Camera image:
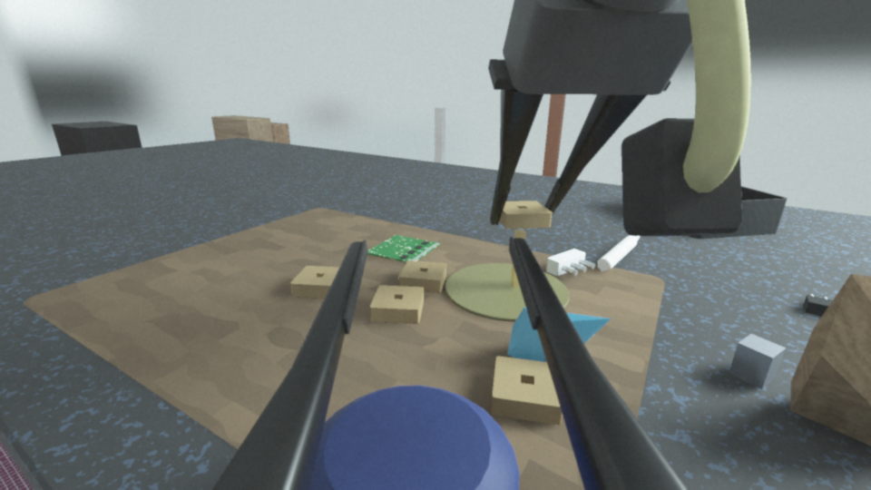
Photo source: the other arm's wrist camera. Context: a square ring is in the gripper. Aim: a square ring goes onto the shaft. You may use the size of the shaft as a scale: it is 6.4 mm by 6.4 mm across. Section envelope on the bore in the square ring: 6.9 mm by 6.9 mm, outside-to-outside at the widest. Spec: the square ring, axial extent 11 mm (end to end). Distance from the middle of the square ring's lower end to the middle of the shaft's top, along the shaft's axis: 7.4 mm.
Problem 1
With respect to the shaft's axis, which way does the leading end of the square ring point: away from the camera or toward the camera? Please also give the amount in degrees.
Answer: 0°

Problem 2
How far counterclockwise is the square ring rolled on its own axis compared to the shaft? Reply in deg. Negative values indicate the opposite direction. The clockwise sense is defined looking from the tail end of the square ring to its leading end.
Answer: -2

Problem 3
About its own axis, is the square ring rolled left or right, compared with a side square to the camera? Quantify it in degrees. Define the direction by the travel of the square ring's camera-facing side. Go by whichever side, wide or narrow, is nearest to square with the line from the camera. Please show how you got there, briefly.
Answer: Across its leading end, its midline runs from (499, 222) to (542, 220)
Square to the camera, that would run from (498, 219) to (544, 223)
So it's rolled about 20° right
Answer: 20° right

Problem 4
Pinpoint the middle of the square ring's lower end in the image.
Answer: (521, 221)

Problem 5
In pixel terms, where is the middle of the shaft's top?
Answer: (520, 230)

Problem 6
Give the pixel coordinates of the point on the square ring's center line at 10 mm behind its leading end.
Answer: (522, 208)

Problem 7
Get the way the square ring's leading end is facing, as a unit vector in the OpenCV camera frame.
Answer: [-0.01, 0.93, 0.36]

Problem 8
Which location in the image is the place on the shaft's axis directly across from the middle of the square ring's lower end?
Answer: (521, 221)

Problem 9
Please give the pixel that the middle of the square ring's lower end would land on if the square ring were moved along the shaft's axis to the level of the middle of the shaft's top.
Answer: (520, 230)

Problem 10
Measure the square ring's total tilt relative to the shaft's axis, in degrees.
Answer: 0
